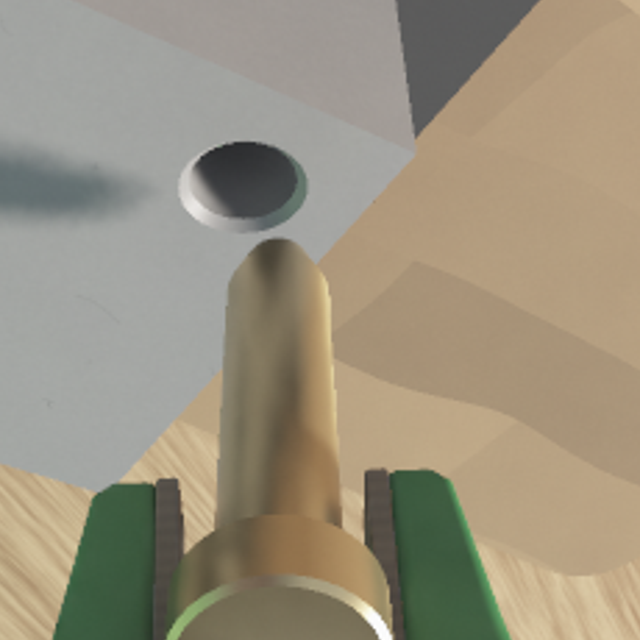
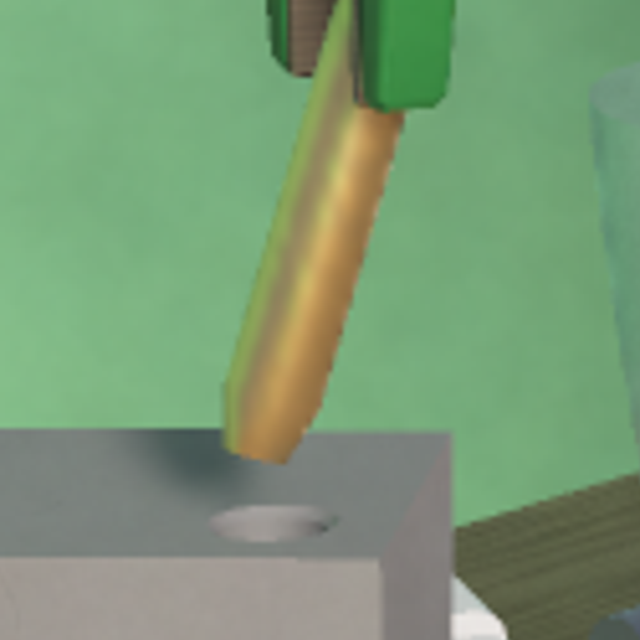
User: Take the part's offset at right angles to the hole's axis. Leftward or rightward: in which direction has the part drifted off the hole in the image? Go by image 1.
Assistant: Rightward
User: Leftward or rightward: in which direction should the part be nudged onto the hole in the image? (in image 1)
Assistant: Leftward
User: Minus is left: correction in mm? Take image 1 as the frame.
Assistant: -3 mm
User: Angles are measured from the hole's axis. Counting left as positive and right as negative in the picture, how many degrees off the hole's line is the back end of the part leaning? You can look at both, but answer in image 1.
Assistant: 2°
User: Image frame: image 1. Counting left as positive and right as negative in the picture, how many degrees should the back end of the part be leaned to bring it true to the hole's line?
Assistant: -2°
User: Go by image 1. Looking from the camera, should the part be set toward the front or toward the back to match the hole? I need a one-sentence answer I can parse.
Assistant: It should be set toward the front.
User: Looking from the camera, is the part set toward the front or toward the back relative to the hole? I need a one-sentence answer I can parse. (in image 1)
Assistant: It is set toward the back.
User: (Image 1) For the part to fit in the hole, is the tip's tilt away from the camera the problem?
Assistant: Yes
